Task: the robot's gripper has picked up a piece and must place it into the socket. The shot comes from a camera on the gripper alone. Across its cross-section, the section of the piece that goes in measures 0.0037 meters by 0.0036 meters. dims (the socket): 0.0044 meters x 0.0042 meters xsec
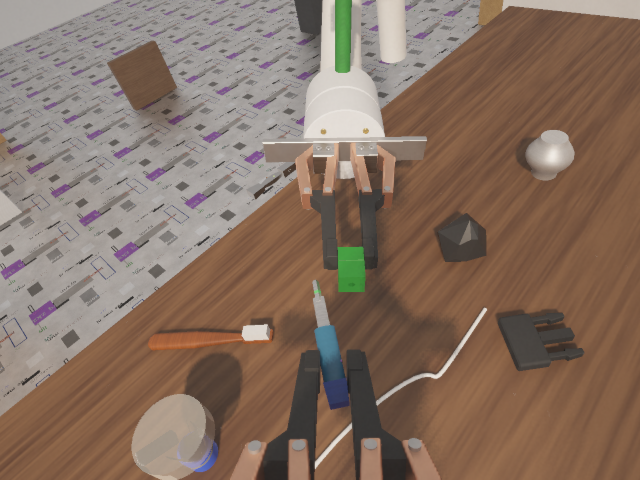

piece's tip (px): [315, 280]
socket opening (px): [351, 284]
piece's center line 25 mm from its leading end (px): [322, 319]
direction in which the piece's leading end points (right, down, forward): [-0.18, -0.74, 0.64]
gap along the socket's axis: 9.0 mm
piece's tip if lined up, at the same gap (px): [352, 297]
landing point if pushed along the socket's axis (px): [315, 268]
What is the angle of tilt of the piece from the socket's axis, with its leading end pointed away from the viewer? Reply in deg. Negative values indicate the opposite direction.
0
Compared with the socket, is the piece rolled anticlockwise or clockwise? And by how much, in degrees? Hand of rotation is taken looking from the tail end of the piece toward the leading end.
Can't tell exactly from this view: somewhere between 15° clockwise and 51° anticlockwise. A closer look or another angle would help.
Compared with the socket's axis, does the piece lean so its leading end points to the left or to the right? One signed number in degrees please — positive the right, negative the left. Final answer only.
-10
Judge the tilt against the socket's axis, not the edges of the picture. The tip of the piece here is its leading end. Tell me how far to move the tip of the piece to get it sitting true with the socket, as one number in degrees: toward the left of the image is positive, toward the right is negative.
-10°
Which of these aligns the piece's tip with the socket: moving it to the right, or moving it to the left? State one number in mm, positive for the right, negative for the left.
21.3
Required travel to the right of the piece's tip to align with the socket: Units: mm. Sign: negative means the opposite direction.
21.3
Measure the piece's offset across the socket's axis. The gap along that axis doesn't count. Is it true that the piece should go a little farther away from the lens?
Yes
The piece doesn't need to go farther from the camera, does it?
Yes, it does.
